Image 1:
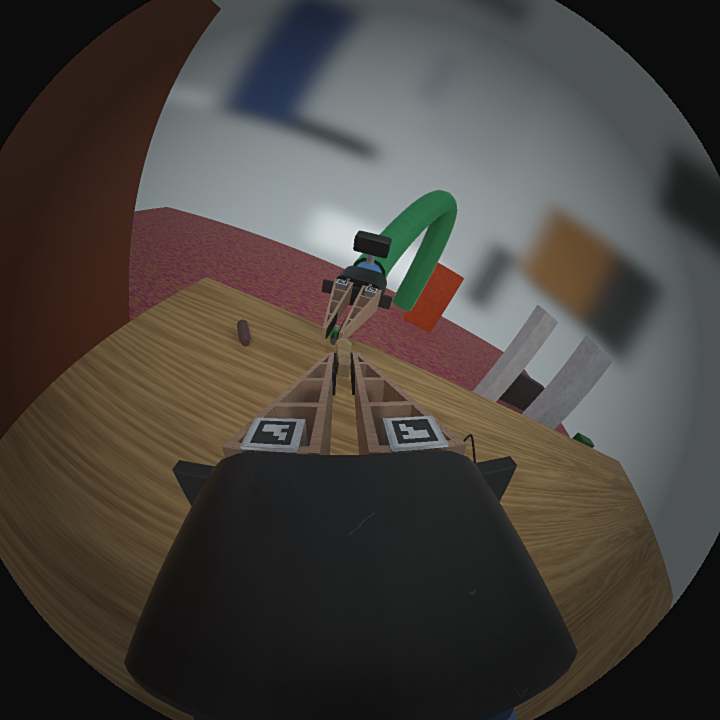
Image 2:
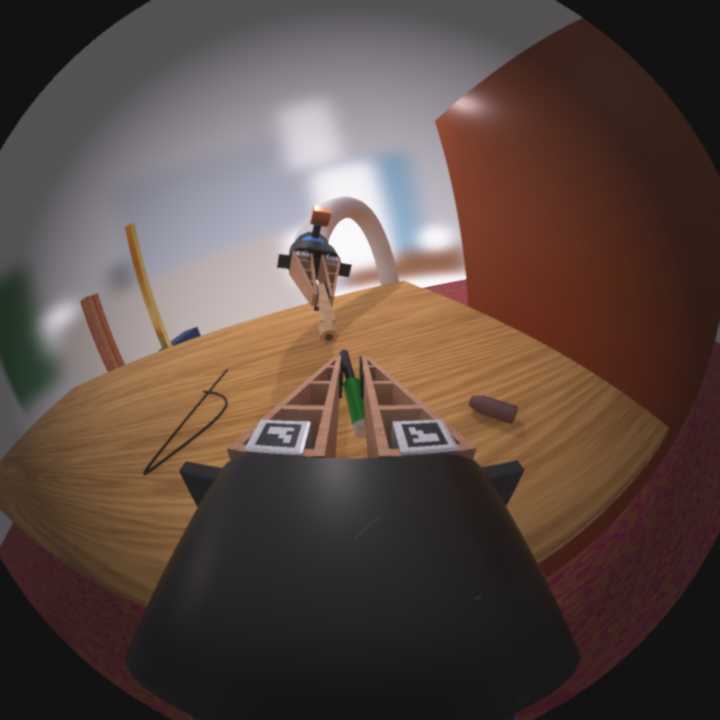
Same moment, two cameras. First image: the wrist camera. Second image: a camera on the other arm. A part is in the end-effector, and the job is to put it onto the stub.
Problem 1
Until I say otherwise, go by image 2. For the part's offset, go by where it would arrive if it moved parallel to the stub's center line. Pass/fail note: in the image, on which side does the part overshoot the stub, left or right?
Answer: Left

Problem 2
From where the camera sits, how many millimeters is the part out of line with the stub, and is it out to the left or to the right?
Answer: 8.8 mm, to the left

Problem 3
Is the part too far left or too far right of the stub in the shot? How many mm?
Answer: Left, 8.8 mm

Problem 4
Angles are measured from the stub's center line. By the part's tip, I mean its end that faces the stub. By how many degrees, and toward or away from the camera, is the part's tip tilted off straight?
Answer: 3.3 degrees, away from the camera.

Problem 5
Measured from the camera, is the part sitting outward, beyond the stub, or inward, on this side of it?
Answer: Inward

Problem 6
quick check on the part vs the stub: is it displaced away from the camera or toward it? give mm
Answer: toward the camera, 3.9 mm

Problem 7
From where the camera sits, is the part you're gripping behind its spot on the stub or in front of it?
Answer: In front
